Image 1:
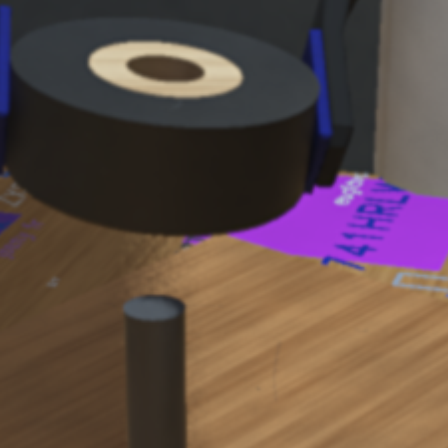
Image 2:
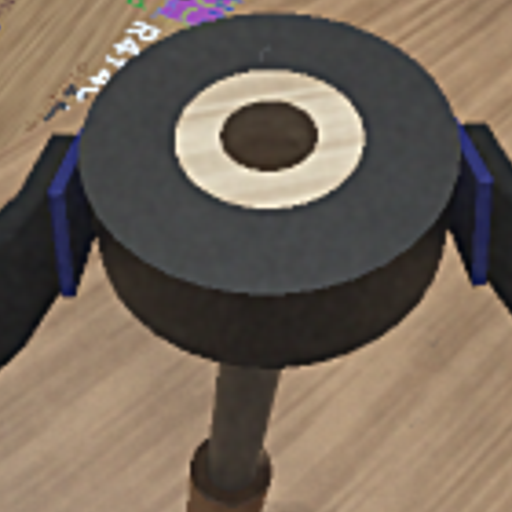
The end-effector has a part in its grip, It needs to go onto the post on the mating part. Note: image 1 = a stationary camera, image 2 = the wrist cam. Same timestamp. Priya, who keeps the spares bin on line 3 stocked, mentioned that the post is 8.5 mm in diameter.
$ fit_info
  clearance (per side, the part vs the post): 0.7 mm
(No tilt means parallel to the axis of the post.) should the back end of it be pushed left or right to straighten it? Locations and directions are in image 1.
left
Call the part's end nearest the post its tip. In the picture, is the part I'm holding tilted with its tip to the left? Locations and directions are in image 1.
Yes
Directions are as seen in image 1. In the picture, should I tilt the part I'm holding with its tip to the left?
No
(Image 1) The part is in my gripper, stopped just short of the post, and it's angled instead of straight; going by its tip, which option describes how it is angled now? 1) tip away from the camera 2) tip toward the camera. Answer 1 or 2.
1
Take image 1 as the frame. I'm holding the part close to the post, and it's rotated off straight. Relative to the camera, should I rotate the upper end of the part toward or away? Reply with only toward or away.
away
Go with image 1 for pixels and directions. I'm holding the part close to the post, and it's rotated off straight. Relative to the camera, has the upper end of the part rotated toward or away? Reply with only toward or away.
toward
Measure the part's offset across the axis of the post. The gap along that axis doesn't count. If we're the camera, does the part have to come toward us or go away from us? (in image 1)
away from us
